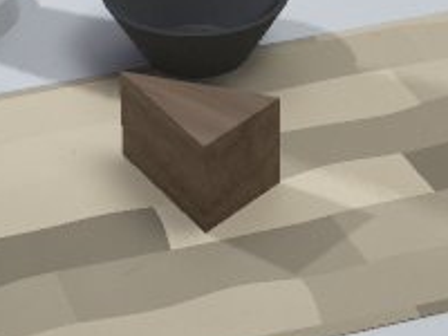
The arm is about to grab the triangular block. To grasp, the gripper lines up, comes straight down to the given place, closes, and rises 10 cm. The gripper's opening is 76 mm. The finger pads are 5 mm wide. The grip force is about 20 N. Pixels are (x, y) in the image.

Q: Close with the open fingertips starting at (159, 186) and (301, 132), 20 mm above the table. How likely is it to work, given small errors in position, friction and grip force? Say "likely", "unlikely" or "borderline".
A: likely
